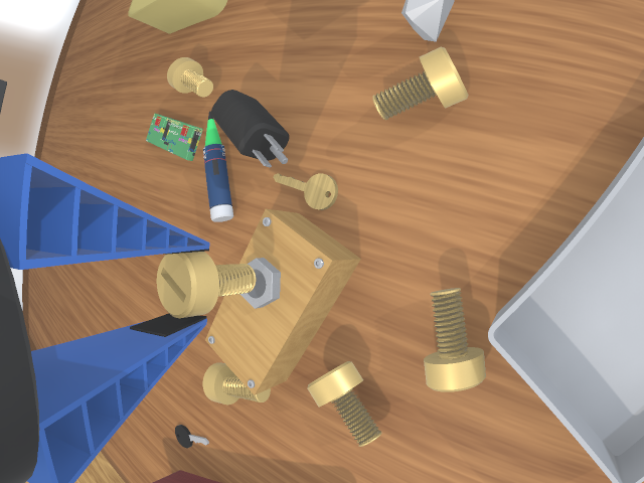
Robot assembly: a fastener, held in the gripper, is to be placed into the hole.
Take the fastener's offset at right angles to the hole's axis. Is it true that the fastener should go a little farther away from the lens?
Yes
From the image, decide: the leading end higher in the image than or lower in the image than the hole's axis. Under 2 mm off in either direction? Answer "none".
Higher
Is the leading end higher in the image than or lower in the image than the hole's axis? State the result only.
Higher
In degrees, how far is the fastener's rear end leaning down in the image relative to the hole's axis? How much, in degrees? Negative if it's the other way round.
0
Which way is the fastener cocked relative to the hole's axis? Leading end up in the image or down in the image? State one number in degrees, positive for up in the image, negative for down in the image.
0
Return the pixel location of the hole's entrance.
x=254, y=283
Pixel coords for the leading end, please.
x=245, y=278
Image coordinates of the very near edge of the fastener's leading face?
x=255, y=277
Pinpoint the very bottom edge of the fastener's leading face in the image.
x=247, y=291
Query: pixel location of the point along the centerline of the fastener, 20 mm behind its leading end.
x=217, y=280
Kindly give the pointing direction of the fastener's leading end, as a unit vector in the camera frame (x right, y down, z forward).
[0.53, 0.02, 0.85]
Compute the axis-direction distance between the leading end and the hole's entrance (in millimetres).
10
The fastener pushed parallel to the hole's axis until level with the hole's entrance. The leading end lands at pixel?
x=258, y=277
